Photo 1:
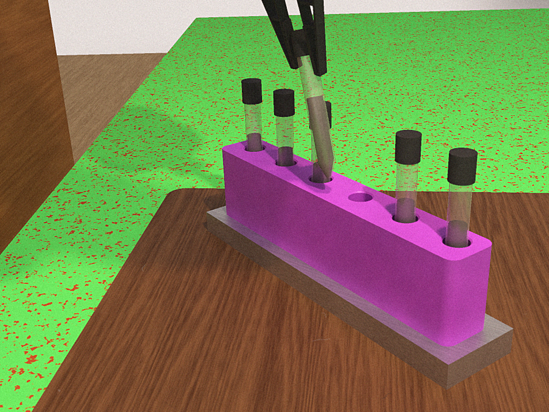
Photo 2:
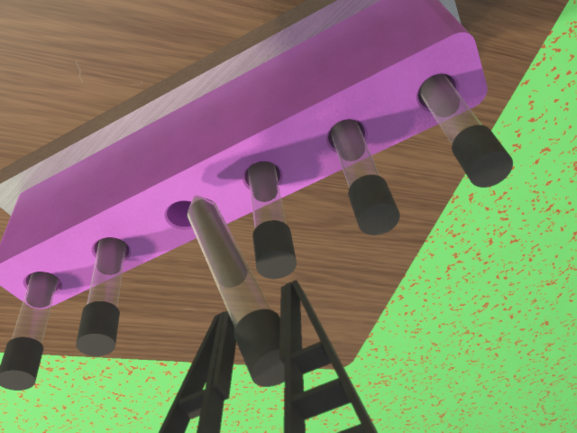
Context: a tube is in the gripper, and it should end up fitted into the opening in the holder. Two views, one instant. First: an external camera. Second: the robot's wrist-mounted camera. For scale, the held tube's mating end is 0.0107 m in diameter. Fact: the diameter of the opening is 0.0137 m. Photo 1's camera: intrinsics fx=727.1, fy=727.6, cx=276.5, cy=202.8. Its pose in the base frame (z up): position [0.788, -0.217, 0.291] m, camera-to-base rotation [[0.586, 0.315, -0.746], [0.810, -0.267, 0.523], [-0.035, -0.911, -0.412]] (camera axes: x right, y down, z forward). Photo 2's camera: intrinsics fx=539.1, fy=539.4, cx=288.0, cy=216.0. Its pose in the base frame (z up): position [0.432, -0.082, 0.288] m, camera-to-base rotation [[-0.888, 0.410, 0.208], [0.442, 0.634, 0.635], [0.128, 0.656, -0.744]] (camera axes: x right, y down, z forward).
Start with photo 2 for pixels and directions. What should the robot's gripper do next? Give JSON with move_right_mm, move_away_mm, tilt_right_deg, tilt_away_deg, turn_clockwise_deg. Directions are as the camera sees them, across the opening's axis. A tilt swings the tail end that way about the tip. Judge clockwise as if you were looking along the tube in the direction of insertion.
{"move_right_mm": -4.3, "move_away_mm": 16.9, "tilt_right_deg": -13, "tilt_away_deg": 9, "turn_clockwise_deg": 0}
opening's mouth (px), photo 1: (360, 196)
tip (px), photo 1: (329, 177)
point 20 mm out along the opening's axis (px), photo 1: (360, 162)
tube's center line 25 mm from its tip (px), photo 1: (321, 133)
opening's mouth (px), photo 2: (184, 215)
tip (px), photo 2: (196, 198)
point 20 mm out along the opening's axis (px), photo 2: (183, 251)
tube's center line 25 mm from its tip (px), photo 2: (214, 237)
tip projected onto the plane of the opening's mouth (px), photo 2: (196, 181)
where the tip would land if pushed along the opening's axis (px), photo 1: (329, 194)
